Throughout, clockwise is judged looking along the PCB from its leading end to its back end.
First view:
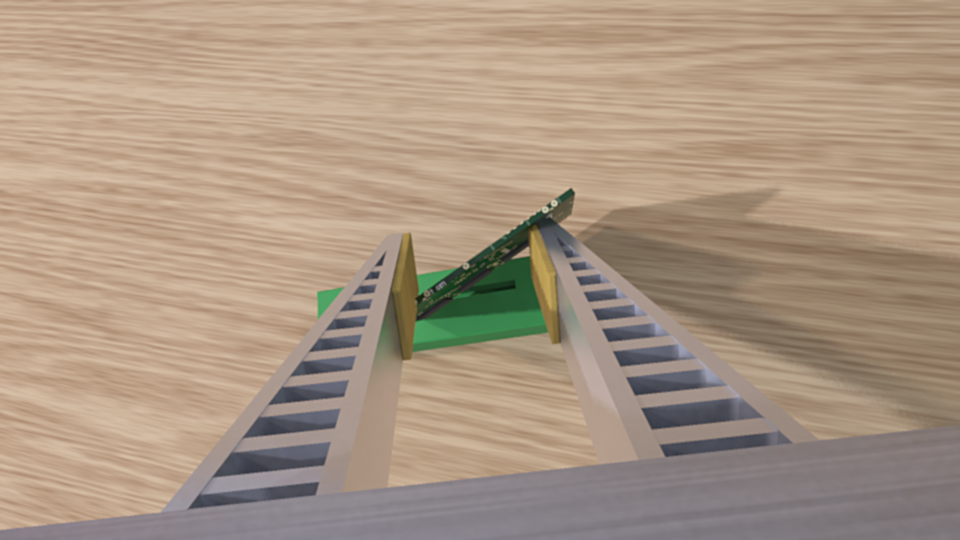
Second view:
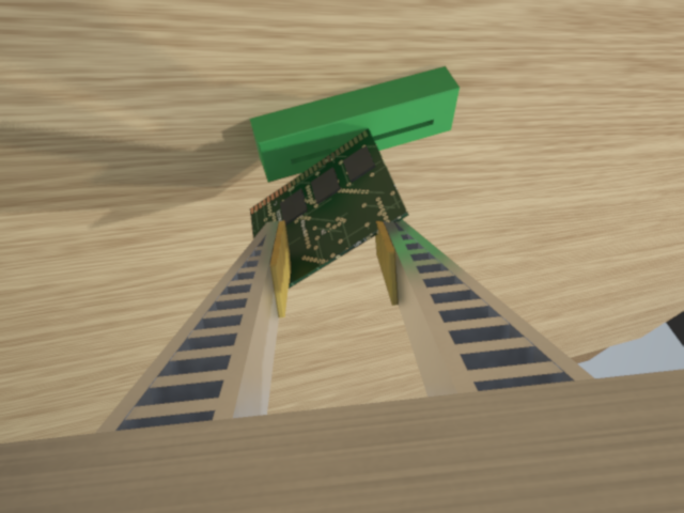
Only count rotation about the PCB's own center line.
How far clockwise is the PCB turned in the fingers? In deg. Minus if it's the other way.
29

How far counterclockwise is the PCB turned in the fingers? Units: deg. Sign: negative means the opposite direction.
-29
